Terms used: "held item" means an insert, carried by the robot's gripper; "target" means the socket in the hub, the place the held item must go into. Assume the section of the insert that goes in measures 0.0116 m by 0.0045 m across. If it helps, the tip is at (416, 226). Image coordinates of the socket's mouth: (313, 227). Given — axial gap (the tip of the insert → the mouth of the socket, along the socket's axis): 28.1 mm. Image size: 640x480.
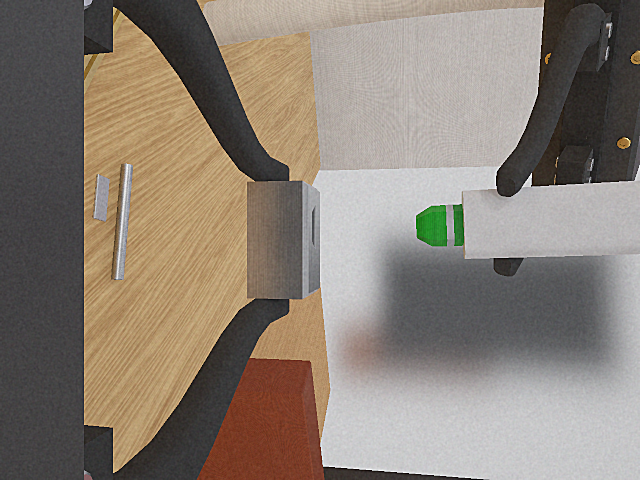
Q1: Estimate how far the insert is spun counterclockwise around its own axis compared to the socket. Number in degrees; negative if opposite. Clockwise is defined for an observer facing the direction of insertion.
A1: 1
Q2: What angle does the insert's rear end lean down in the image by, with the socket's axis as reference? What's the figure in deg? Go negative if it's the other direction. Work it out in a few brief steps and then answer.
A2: Tip at (416, 226)
50 mm back along its center line: (614, 218)
If it were straight, that would be at (611, 225)
The difference has a component of 7.3 px up in the image
At about 3.86 px/mm, that's 7.3 / 3.86 = 1.9 mm
Its rear end leans asin(1.9 / 50) = 2° that way, so its tip points down in the image
So: -2
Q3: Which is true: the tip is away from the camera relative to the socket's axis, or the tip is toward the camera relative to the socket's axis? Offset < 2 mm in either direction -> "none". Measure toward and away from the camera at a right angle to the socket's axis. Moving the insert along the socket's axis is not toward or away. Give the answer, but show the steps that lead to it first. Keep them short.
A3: Tip at (416, 226), socket at (313, 227)
Gap along the axis ≈ 28.1 mm
Pushed straight in, it lands at (317, 227)
Its miss has a component of 3.5 px away from the camera
Scale that way ≈ 0.65 px/mm
Offset = 3.5 / 0.65 = 5.4 mm
So: away
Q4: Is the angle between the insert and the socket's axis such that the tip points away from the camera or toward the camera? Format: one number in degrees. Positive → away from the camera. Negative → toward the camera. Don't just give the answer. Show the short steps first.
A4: If it were straight, the insert would be seen about 91° from end-on
It's seen about 88° from end-on
Its rear end leans 91 - 88 = 3° toward the camera, so its tip points away from the camera
So: 3
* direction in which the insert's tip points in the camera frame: [-0.97, 0.04, 0.23]
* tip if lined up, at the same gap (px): (416, 226)
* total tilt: 4°
